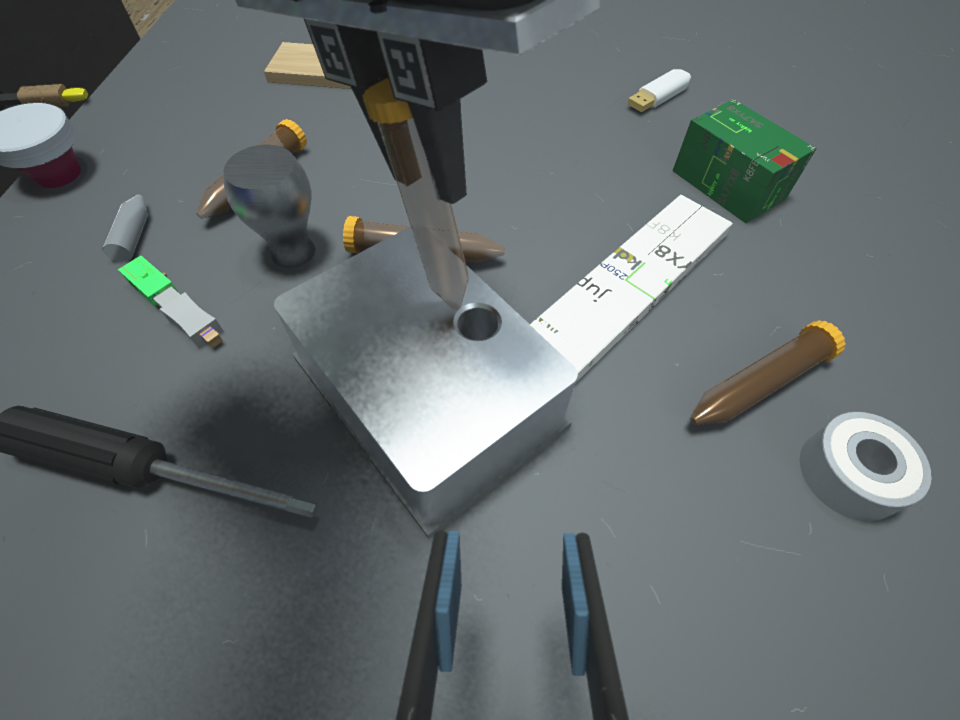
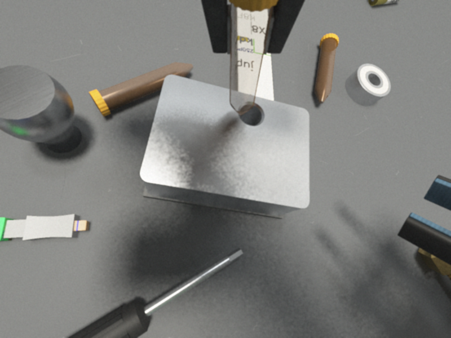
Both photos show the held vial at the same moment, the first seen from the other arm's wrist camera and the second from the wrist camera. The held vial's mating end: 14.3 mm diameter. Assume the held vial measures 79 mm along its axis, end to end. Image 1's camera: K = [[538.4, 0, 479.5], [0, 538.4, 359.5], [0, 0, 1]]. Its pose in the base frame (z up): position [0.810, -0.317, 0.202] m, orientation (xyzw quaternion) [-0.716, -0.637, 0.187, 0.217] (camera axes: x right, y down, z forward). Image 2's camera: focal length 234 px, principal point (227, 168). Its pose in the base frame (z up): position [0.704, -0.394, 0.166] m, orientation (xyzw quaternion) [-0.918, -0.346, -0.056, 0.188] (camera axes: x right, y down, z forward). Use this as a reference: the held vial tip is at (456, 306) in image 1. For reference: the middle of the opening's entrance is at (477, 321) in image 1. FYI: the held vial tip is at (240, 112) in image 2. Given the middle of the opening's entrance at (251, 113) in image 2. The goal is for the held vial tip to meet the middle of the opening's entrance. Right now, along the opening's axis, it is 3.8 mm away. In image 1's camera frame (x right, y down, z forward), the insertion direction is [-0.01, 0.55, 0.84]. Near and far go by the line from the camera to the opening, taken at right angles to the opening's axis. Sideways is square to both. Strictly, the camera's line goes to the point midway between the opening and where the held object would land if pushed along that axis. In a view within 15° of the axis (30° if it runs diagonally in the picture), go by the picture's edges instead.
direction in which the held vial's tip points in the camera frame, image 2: [0.00, 0.30, 0.95]
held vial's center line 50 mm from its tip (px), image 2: (247, 49)
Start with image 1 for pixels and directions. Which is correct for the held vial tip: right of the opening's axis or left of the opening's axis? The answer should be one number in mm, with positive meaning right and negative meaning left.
-7.8
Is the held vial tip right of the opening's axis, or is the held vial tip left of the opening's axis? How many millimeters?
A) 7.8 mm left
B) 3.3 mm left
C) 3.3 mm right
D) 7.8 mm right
A
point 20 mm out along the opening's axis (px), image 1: (478, 285)
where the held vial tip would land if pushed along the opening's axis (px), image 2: (239, 115)
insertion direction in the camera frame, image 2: [-0.23, 0.31, 0.92]
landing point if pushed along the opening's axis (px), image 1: (456, 313)
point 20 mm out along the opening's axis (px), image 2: (263, 95)
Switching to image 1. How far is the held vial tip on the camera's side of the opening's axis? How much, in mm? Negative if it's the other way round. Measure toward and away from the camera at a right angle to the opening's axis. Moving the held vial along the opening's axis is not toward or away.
-4.0
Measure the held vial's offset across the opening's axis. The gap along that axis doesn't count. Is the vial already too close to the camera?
No
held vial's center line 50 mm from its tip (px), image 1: (422, 186)
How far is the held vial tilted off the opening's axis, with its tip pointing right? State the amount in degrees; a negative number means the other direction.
10
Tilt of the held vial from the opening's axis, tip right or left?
right
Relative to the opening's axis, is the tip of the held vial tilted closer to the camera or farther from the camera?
closer
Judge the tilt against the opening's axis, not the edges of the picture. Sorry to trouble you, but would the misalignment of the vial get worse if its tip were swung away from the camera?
No
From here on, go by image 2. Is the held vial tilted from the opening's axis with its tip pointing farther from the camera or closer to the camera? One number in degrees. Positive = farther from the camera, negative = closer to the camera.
7
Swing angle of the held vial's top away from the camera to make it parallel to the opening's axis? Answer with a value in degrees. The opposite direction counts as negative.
7
